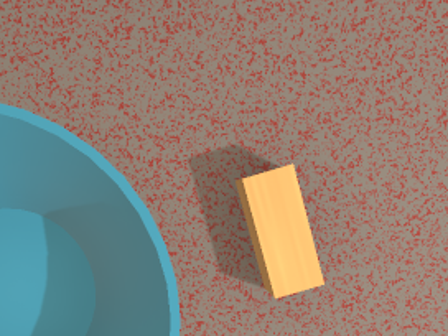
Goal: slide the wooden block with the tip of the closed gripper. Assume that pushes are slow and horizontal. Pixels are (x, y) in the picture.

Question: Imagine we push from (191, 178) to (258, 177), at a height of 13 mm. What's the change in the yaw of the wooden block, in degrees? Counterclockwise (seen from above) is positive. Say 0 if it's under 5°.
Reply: -24

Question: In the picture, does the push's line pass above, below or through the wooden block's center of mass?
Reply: Above it

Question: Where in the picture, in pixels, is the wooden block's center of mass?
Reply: (278, 230)

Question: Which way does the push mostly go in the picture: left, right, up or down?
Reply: right
